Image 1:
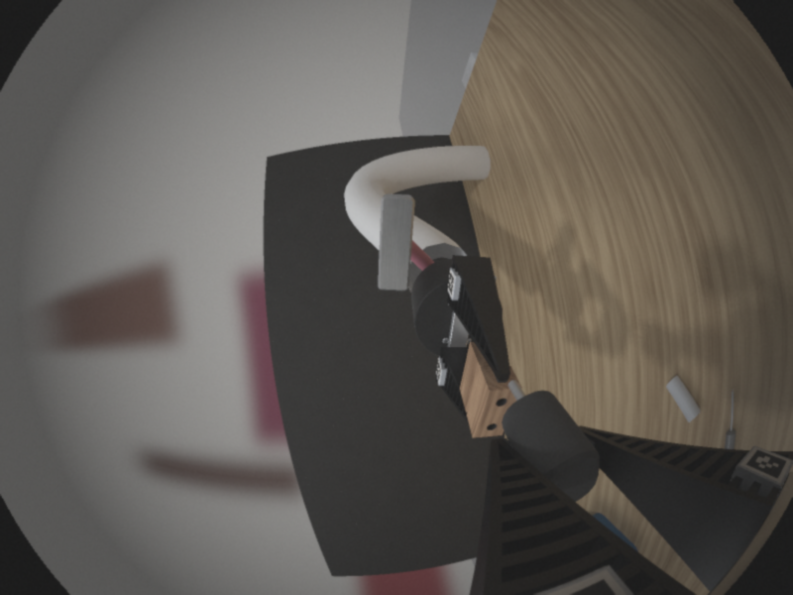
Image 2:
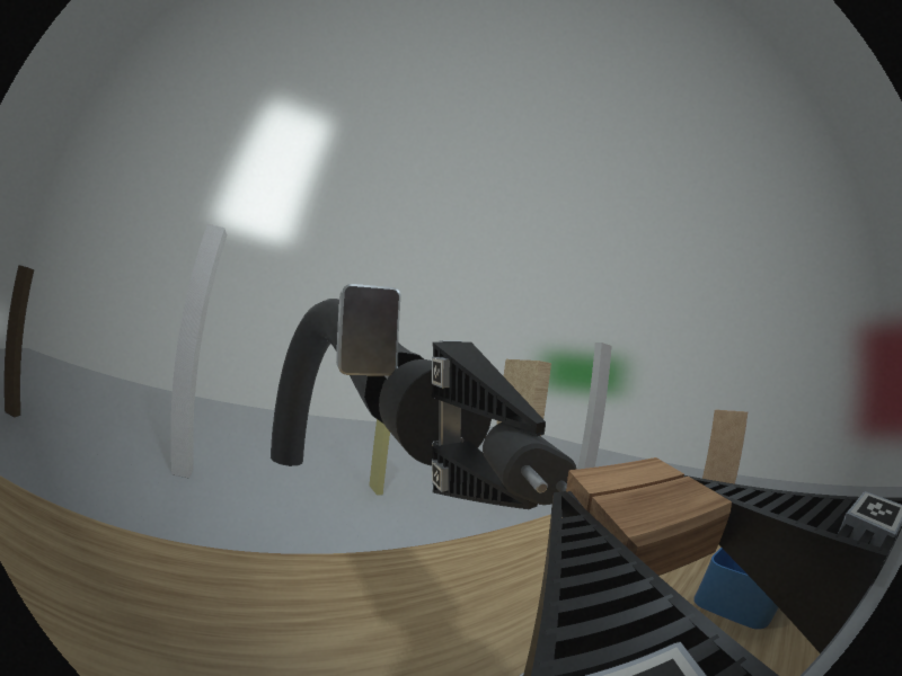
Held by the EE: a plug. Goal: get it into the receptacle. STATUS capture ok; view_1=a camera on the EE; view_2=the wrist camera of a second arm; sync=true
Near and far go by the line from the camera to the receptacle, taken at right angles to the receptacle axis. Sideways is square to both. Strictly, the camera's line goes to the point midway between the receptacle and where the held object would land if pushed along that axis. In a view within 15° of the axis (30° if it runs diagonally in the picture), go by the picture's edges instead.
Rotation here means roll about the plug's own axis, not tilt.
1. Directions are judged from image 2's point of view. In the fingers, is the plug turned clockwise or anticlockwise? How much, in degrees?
30° clockwise
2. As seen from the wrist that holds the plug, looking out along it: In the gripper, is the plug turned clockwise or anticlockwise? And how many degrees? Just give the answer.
30° anticlockwise
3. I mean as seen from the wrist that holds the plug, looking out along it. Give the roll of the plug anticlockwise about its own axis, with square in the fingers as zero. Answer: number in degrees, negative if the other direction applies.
+30
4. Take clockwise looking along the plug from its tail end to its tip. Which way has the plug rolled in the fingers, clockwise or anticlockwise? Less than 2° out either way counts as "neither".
anticlockwise
